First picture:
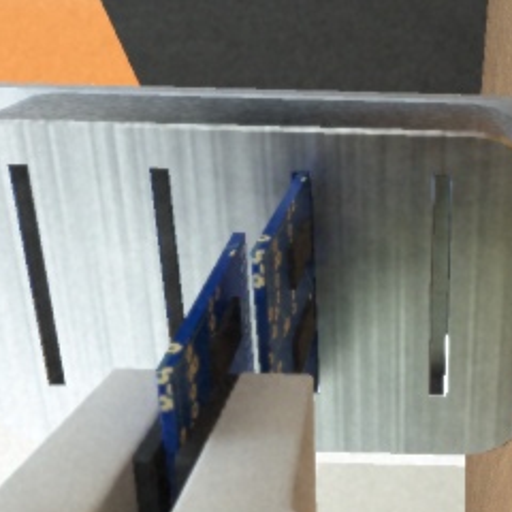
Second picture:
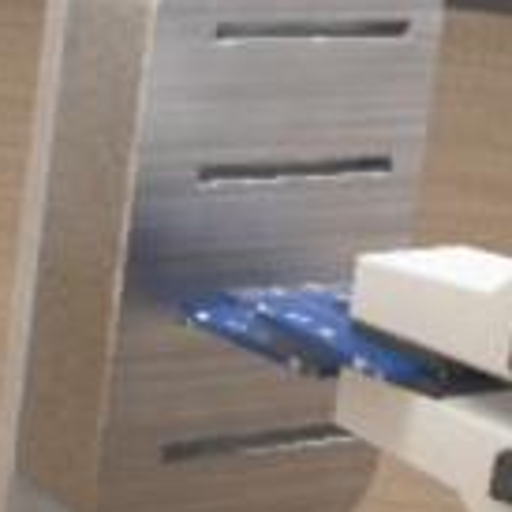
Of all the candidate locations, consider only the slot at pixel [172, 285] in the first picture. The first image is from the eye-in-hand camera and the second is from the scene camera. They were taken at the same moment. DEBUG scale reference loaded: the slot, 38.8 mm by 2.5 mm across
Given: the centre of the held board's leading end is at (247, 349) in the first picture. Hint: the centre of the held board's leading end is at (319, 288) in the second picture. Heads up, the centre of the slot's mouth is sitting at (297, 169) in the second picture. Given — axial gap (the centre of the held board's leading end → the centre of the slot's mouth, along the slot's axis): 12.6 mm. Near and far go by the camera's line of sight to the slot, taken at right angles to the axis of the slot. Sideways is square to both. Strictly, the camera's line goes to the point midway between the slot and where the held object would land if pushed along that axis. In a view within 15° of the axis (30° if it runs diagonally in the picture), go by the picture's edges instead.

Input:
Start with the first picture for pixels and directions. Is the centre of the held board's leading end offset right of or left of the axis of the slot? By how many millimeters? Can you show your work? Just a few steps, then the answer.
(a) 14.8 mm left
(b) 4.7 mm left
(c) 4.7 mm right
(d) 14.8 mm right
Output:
Leading end at (247, 349), slot at (172, 285)
Gap along the axis ≈ 12.6 mm
Pushed straight in, it lands at (266, 310)
Its miss has a component of 93.1 px right
Scale that way ≈ 6.3 px/mm
Offset = 93.1 / 6.3 = 14.8 mm
So: d

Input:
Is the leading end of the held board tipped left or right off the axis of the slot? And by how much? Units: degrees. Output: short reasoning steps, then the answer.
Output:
Leading end at (247, 349)
10 mm back along its center line: (233, 386)
If it were straight, that would be at (230, 385)
The difference has a component of 2.8 px right
At about 7.33 px/mm, that's 2.8 / 7.33 = 0.4 mm
Its rear end leans asin(0.4 / 10) = 2° that way, so its leading end points left
So: Left, 2°
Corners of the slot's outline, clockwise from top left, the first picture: (151, 169), (167, 169), (191, 388), (176, 388)
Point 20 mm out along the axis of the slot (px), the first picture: (126, 346)
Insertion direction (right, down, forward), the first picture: [0.01, -0.38, 0.93]
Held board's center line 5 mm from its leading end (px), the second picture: (340, 298)
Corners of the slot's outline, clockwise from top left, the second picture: (200, 166), (393, 156), (390, 172), (197, 183)
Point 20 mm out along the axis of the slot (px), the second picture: (386, 203)
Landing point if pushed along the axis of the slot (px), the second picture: (264, 265)
